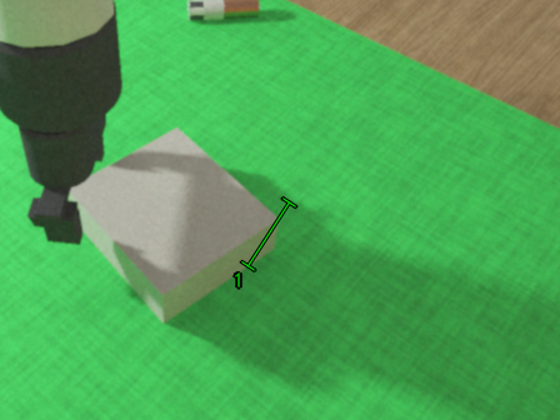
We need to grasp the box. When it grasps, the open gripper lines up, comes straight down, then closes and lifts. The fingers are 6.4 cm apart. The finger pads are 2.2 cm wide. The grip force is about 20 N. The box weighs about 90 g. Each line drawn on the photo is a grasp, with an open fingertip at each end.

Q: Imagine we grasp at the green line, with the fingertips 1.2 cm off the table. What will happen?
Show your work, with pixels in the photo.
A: Open fingertips: [248, 266] and [289, 202]
Way in: a finger hits the box at [242, 243].
Answer: A finger hits the box on the way in.
